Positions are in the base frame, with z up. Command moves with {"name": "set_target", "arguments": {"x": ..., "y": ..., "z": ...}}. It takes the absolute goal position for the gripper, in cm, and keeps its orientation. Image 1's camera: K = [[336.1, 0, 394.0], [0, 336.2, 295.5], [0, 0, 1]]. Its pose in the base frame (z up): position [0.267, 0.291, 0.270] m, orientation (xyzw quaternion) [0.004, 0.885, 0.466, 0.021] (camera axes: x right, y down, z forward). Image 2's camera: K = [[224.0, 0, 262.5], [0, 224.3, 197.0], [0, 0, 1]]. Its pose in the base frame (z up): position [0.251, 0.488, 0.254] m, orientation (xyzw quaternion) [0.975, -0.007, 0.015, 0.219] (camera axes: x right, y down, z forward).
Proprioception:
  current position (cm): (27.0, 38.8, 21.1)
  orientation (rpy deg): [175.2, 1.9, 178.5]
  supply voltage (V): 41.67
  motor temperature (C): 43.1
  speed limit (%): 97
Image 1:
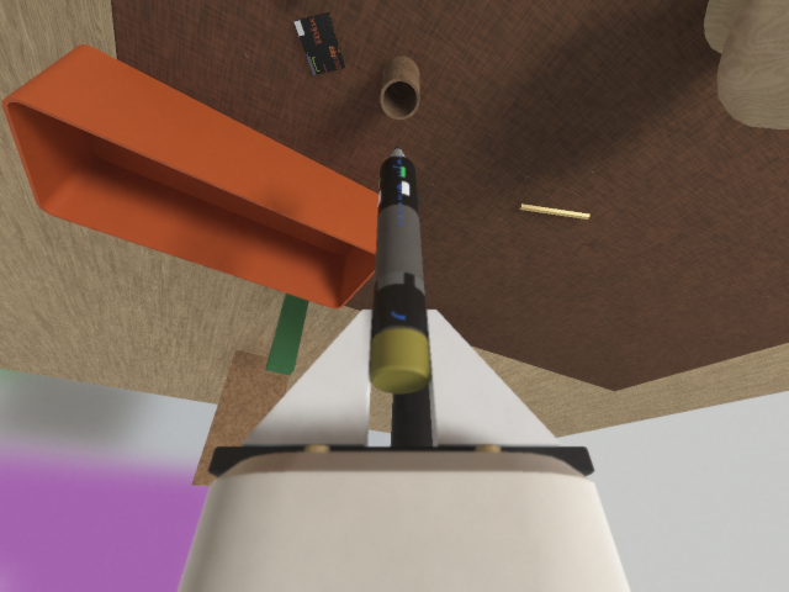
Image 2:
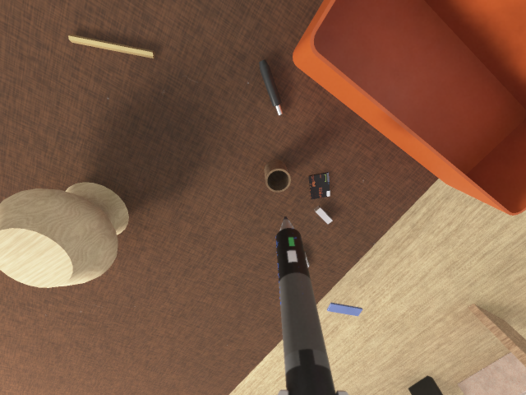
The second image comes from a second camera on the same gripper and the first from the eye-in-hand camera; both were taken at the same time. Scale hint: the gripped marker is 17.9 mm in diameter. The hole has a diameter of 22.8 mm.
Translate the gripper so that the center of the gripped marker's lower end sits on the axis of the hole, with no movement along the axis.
{"name": "set_target", "arguments": {"x": 27.0, "y": 39.4, "z": 21.1}}
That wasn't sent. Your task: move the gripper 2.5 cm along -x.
{"name": "set_target", "arguments": {"x": 24.5, "y": 38.8, "z": 21.1}}
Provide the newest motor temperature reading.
43.1 C
